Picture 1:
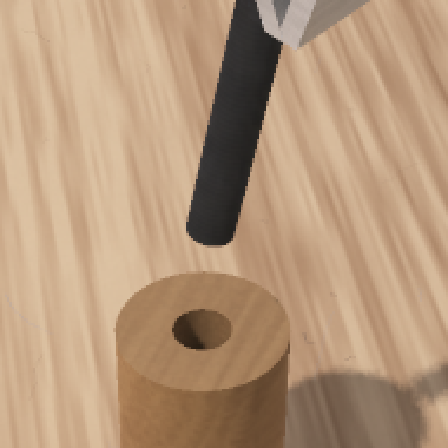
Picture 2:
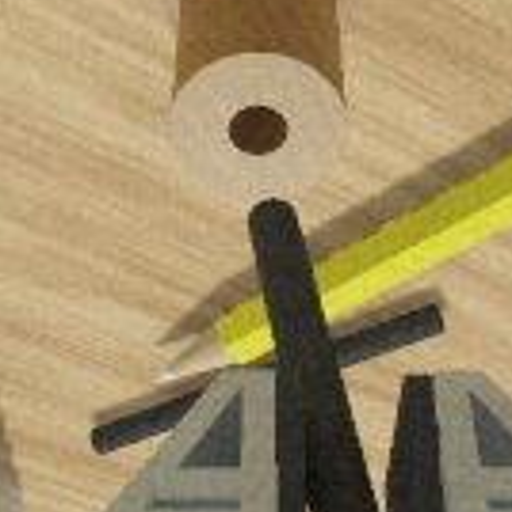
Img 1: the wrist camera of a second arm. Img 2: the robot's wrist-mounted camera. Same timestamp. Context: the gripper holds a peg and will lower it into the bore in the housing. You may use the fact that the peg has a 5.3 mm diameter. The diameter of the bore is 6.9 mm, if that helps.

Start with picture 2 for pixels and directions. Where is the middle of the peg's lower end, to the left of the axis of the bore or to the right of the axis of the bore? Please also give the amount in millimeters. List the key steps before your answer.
Leading end at (272, 219), bore at (258, 130)
Gap along the axis ≈ 15.5 mm
Pushed straight in, it lands at (271, 132)
Its miss has a component of 13.3 px right
Scale that way ≈ 8.82 px/mm
Offset = 13.3 / 8.82 = 1.5 mm
Answer: right, 1.5 mm
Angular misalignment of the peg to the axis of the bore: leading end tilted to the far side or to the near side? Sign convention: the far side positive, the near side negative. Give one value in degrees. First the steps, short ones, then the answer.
Leading end at (272, 219)
30 mm back along its center line: (318, 406)
If it were straight, that would be at (274, 437)
The difference has a component of 27.3 px to the near side
At about 7.44 px/mm, that's 27.3 / 7.44 = 3.7 mm
Its back end leans asin(3.7 / 30) = 7° that way, so its leading end points to the far side
Answer: 7
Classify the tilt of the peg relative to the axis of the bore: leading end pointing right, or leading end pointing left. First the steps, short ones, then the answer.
Leading end at (272, 219)
30 mm back along its center line: (318, 406)
If it were straight, that would be at (274, 437)
The difference has a component of 43.6 px right
At about 11.5 px/mm, that's 43.6 / 11.5 = 3.8 mm
Its back end leans asin(3.8 / 30) = 7° that way, so its leading end points left
Answer: left
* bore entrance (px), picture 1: (202, 329)
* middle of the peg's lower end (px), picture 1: (210, 230)
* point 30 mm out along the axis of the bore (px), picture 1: (202, 109)
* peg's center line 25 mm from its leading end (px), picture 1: (257, 30)
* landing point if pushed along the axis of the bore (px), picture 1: (209, 337)
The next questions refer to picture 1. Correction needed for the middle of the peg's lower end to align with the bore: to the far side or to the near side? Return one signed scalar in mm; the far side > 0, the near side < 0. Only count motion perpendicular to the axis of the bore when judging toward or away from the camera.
1.3
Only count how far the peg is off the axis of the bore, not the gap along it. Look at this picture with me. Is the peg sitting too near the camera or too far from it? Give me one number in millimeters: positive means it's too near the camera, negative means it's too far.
+1.3 mm
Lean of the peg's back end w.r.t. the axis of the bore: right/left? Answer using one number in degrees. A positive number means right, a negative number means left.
10
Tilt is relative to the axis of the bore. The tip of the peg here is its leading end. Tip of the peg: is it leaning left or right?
Left.
